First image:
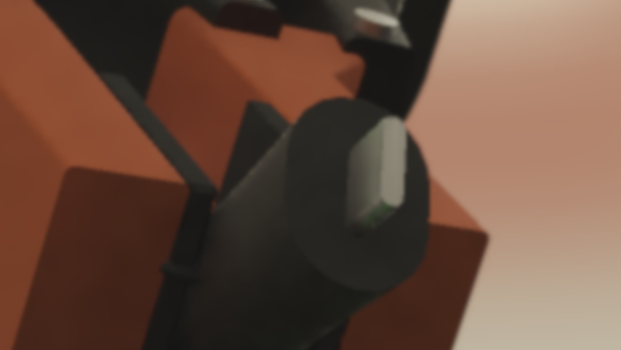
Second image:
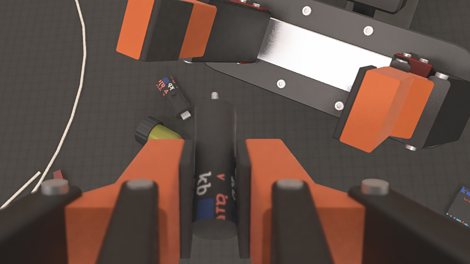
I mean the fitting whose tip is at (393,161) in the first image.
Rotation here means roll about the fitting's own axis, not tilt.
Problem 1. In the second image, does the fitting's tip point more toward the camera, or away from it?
away
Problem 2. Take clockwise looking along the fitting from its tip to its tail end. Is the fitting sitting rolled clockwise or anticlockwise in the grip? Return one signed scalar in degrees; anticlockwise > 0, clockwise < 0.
-7.8
